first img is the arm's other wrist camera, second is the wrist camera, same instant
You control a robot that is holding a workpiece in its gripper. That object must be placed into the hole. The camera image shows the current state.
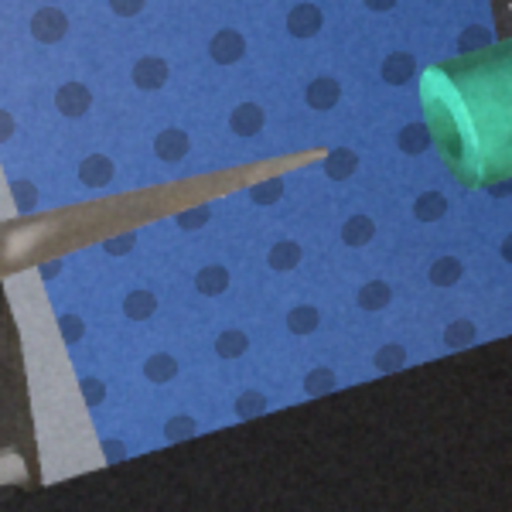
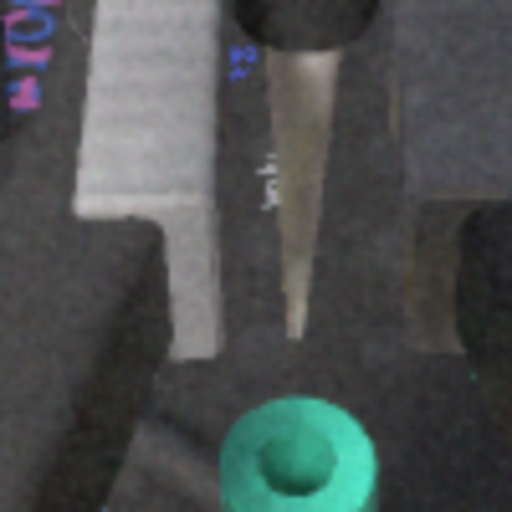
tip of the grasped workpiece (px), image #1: (326, 151)
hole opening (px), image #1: (447, 128)
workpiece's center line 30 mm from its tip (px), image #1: (56, 232)
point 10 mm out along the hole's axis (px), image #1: (355, 160)
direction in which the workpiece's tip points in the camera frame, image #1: [0.96, -0.29, -0.01]
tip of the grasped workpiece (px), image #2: (296, 333)
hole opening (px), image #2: (297, 461)
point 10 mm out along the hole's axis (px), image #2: (295, 391)
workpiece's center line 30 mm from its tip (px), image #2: (302, 81)
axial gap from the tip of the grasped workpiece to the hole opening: 11.7 mm
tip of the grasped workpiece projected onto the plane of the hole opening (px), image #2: (298, 416)
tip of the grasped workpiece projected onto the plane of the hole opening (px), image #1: (430, 115)

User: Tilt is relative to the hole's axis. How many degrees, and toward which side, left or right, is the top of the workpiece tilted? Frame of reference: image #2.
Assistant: 2 degrees, right

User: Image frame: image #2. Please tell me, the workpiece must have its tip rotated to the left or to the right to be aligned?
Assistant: To the right.

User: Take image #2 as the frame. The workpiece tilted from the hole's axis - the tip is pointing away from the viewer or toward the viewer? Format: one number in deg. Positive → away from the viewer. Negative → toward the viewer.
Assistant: -1

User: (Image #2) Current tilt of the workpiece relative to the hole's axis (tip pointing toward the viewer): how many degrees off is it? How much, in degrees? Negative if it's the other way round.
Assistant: 1

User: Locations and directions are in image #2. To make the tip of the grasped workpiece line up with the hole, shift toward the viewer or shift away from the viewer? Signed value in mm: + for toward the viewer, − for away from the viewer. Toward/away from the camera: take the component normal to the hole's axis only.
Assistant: 4.5

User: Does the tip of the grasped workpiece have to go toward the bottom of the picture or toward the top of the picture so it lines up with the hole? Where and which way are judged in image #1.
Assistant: down
